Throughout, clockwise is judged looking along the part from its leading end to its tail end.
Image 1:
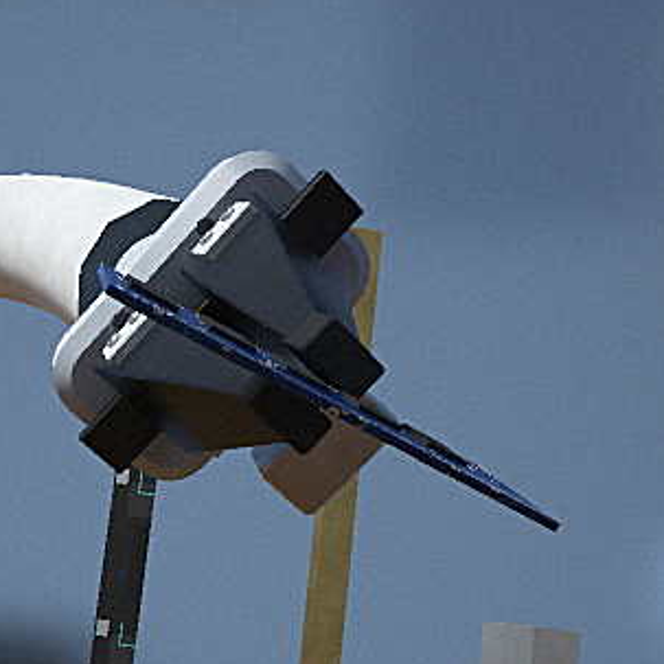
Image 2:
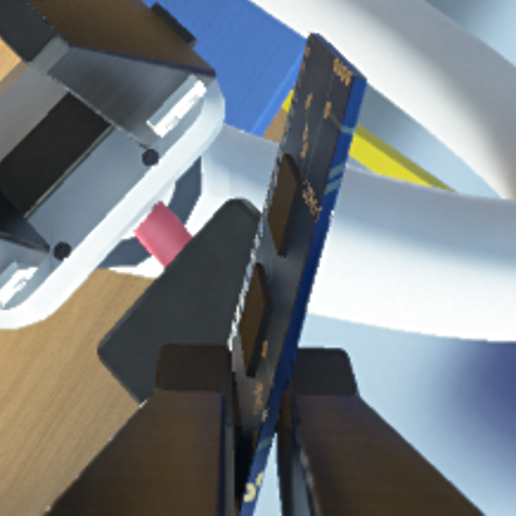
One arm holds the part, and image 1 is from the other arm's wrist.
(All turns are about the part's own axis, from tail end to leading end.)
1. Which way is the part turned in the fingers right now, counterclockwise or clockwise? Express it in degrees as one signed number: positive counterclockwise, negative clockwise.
+15
